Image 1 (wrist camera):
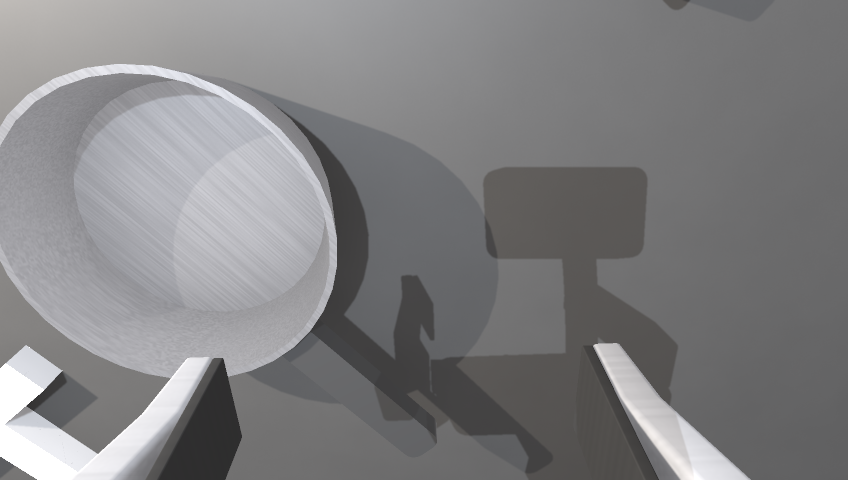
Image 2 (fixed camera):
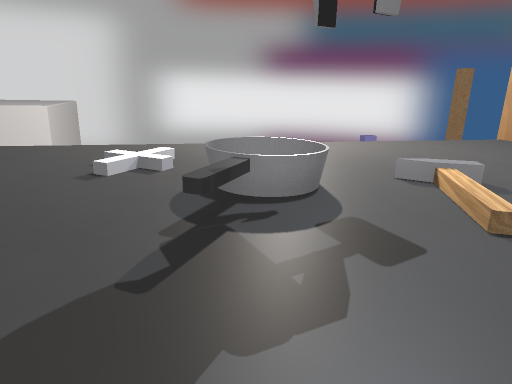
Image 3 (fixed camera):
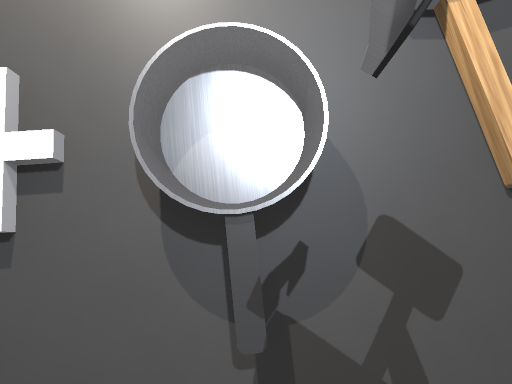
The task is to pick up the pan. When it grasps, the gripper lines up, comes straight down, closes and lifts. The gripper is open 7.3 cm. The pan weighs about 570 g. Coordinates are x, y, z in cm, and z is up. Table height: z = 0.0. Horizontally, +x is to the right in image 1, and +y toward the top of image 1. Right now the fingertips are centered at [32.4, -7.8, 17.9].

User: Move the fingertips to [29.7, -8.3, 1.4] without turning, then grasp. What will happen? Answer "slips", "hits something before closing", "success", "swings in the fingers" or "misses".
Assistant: swings in the fingers
